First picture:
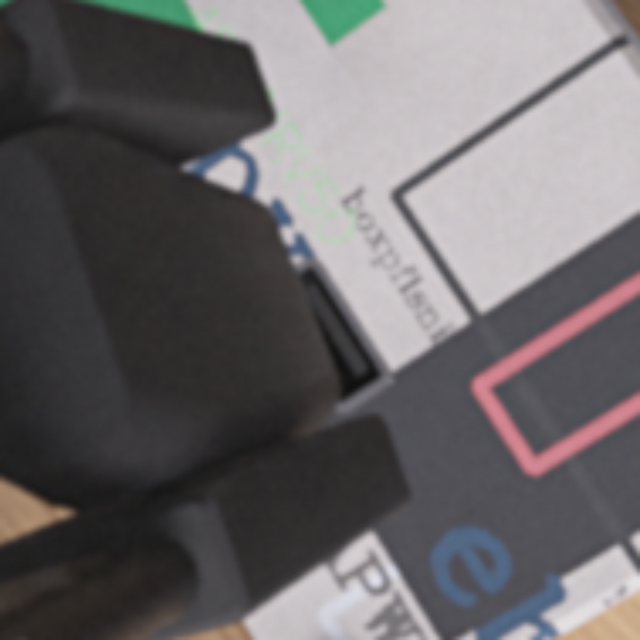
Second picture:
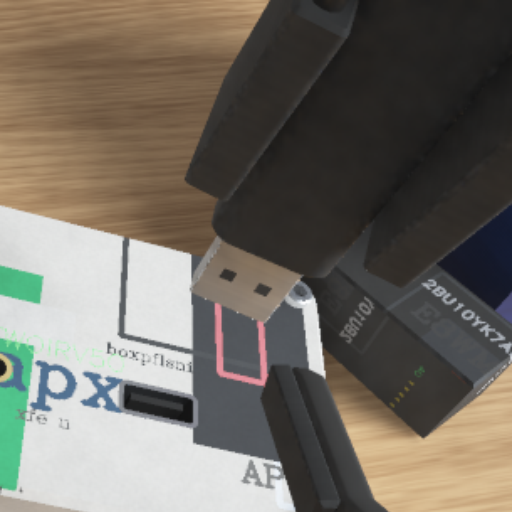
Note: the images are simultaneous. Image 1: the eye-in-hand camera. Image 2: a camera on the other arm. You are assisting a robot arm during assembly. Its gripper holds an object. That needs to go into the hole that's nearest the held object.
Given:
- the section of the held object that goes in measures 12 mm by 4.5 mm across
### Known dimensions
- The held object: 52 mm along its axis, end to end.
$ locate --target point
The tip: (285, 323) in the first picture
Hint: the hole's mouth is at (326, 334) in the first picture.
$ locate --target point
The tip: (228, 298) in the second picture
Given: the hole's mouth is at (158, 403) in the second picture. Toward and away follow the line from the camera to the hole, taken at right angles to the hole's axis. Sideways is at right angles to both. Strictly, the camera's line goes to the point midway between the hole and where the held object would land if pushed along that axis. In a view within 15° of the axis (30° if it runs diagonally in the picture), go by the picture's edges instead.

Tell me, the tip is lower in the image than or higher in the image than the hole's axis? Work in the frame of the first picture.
higher
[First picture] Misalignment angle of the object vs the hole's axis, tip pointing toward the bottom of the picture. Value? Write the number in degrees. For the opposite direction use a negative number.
1
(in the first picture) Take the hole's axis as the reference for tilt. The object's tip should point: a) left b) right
b
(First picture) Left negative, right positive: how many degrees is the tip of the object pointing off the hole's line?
-3°
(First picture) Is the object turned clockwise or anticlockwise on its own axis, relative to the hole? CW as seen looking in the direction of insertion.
clockwise
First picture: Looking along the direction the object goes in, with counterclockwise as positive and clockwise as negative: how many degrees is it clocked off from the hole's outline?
-12°
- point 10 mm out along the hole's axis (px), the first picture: (298, 335)
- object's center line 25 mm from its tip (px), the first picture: (195, 319)
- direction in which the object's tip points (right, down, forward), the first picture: [0.26, 0.10, 0.96]
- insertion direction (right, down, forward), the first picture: [0.31, 0.08, 0.95]
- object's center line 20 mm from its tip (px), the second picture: (301, 194)
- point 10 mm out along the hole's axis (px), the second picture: (181, 372)
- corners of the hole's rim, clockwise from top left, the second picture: (124, 383), (192, 399), (193, 424), (122, 408)
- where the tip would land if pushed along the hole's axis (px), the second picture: (163, 388)
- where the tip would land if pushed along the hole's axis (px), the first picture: (359, 321)
